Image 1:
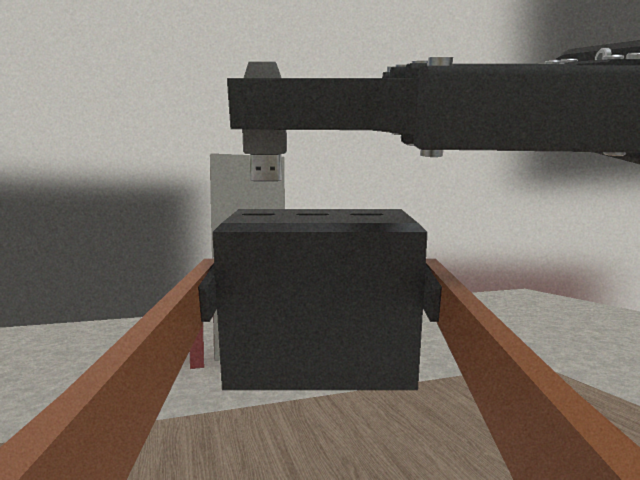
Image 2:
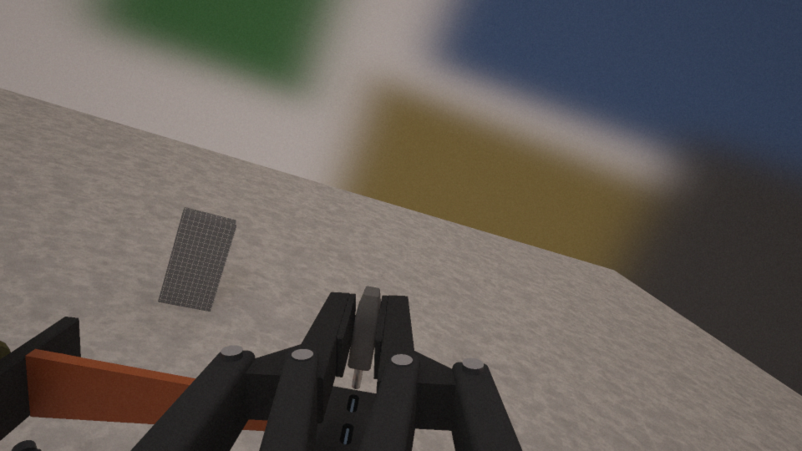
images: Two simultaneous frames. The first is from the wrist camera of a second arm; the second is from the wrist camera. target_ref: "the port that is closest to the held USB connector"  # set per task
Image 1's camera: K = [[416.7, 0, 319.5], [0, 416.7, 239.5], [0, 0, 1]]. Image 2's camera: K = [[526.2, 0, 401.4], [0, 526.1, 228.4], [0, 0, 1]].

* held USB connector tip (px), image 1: (266, 180)
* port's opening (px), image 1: (258, 214)
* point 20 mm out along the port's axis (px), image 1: (256, 137)
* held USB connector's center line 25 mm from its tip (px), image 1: (263, 79)
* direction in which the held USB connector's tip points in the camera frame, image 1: [0.00, 0.97, 0.24]
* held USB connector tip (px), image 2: (356, 381)
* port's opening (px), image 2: (352, 403)
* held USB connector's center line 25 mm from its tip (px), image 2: (370, 303)
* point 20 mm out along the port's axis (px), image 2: (363, 344)
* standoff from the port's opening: 8.9 mm
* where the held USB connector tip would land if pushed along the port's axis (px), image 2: (352, 407)
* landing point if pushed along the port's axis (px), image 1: (267, 214)

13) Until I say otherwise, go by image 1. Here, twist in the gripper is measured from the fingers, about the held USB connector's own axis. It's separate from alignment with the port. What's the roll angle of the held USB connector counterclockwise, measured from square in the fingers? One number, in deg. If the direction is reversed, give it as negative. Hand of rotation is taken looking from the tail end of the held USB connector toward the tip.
0.0

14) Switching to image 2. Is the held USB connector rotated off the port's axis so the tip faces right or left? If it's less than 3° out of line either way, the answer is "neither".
neither

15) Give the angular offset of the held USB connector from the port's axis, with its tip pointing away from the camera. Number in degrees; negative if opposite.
0.0

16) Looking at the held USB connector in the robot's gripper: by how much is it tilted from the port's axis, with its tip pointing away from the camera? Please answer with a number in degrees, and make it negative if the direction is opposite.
0.0
